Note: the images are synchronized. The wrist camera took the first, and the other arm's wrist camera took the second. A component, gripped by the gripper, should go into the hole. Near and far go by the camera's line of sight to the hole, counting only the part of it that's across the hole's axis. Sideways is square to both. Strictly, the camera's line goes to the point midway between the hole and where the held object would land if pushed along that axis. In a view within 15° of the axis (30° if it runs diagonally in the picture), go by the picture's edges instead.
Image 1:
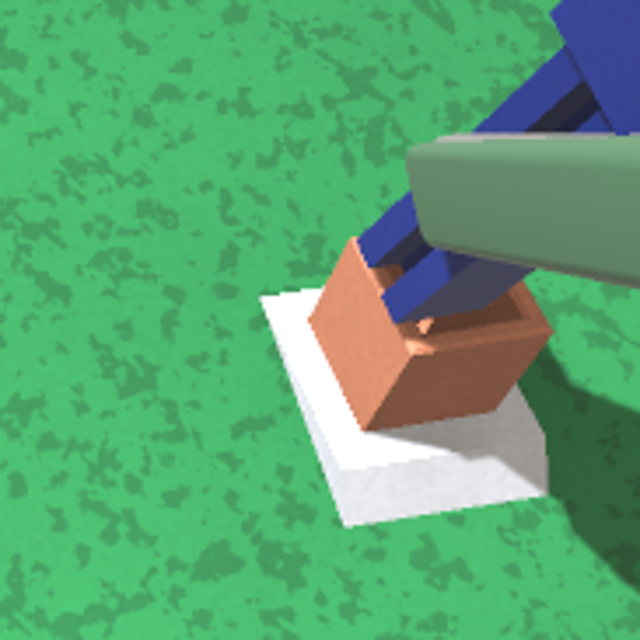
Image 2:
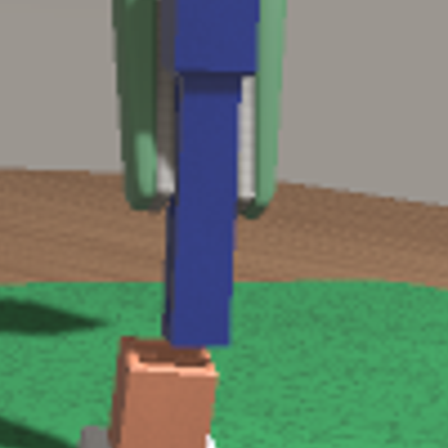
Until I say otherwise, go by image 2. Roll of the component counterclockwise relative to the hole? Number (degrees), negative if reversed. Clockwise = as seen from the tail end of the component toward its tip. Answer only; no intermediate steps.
2

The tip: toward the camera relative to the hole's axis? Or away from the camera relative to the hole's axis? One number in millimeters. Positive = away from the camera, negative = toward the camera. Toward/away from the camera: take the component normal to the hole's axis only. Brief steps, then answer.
Image 2: tip at (195, 341), hole at (168, 353)
Image 1: tip at (418, 274), hole at (451, 281)
Let g be the gap along the axis, d the offset away from image 2's camera, and s the offset to the right in image 2
s ≈ 3.1 mm
In image 2 it looks 2.0 mm out along the axis: 0.94 g + 0.34 d = 2.0
In image 1 it looks -0.6 mm out along the axis: 0.6 g - 0.63 d - 0.49 s = -0.6
Solving: g = 2.0 mm, d = 0.4 mm
Answer: 0.4

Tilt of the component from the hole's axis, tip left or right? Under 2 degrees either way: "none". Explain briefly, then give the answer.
Tip at (195, 341)
30 mm back along its center line: (205, 105)
If it were straight, that would be at (226, 113)
The difference has a component of 22.3 px left
At about 8.07 px/mm, that's 22.3 / 8.07 = 2.8 mm
Its tail end leans asin(2.8 / 30) = 5° that way, so its tip points right
Answer: right

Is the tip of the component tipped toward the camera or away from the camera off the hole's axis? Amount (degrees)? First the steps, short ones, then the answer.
If it were straight, the component would be seen about 70° from end-on
It's seen about 80° from end-on
Its tail end leans 80 - 70 = 10° away from the camera, so its tip points toward the camera
Answer: 10 degrees toward
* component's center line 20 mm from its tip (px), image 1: (546, 167)
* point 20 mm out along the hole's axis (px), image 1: (541, 138)
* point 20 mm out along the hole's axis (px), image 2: (189, 203)
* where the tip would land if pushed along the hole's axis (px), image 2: (193, 355)
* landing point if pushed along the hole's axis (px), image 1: (411, 286)
